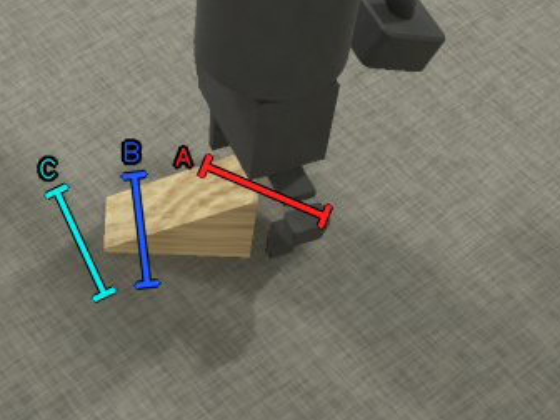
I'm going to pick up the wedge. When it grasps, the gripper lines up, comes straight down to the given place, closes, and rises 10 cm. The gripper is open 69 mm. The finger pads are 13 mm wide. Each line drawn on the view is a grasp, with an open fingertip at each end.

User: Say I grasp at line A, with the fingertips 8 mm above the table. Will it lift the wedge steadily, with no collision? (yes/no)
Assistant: no
